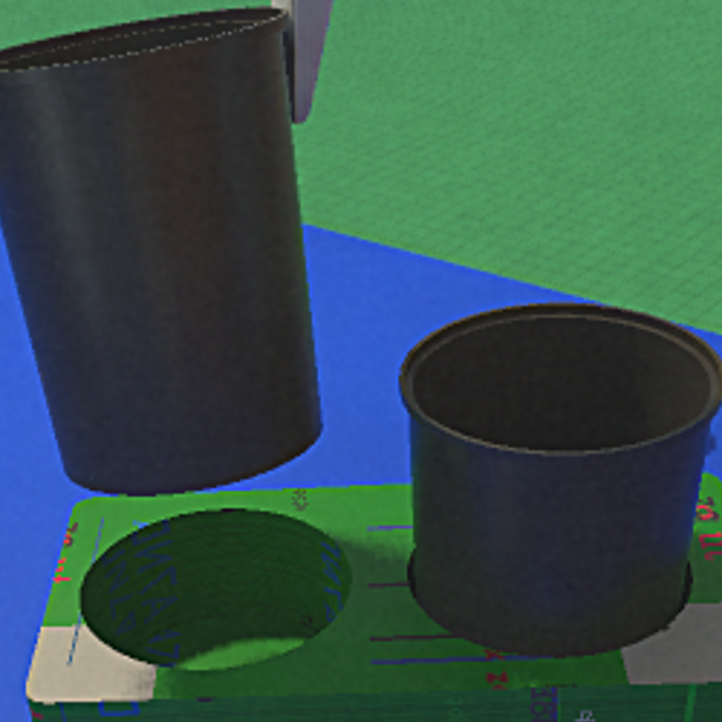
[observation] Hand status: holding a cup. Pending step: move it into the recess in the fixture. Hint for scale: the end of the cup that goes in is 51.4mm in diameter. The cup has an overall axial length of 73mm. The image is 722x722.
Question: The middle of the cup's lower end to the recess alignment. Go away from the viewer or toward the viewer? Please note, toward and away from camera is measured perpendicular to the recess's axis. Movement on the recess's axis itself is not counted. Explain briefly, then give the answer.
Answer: Lower end at (192, 442), recess at (215, 583)
Gap along the axis ≈ 29.6 mm
Pushed straight in, it lands at (207, 567)
Its miss has a component of 16.9 px away from the viewer
Scale that way ≈ 2.77 px/mm
Offset = 16.9 / 2.77 = 6.1 mm
=> toward
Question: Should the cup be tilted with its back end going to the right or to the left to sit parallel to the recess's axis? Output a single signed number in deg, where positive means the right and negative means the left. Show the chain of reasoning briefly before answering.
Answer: Lower end at (192, 442)
50 mm back along its center line: (144, 179)
If it were straight, that would be at (162, 190)
The difference has a component of 15.9 px to the left
At about 5.68 px/mm, that's 15.9 / 5.68 = 2.8 mm
Its back end leans asin(2.8 / 50) = 3° that way, so its lower end points to the right
=> 3
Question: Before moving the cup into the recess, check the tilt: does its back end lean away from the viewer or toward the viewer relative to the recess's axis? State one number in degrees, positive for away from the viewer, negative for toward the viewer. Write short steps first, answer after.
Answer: If it were straight, the cup would be seen about 60° from end-on
It's seen about 70° from end-on
Its back end leans 70 - 60 = 10° away from the viewer, so its lower end points toward the viewer
=> 10
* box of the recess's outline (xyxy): [79, 508, 350, 669]
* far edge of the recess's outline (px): (206, 510)
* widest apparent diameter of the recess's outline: 273 px
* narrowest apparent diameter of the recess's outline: 158 px
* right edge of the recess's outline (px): (350, 567)
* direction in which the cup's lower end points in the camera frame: [0.15, 0.86, 0.49]
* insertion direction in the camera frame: [0.08, 0.77, 0.63]
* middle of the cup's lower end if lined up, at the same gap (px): (200, 457)
